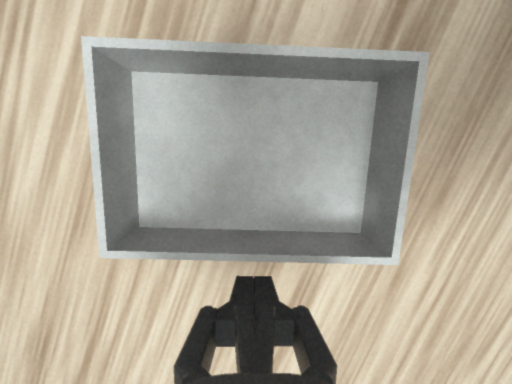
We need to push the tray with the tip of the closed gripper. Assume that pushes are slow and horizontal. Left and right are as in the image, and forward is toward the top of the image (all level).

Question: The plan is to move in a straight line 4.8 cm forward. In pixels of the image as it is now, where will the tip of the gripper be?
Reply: (253, 203)

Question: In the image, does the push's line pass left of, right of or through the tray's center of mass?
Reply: Through it

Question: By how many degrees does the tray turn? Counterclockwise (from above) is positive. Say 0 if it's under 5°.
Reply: 0
